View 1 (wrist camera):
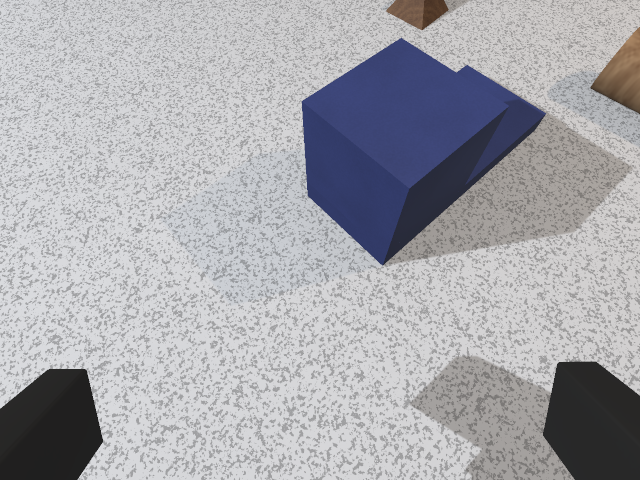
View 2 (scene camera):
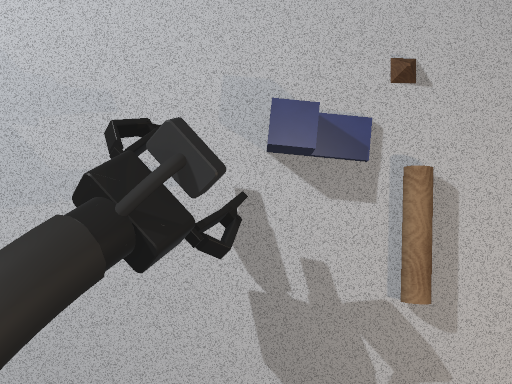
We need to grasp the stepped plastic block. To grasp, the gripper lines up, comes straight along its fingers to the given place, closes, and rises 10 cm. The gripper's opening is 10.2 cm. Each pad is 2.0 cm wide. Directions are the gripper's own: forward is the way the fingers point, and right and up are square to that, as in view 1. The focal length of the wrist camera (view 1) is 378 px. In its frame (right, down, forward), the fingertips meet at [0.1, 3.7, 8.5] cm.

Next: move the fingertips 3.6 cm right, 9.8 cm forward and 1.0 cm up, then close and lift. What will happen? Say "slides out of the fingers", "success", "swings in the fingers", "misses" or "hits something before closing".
slides out of the fingers

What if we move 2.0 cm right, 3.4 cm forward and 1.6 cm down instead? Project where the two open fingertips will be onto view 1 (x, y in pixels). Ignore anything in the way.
[224, 371] and [540, 367]

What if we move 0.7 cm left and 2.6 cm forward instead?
[121, 342] and [472, 337]
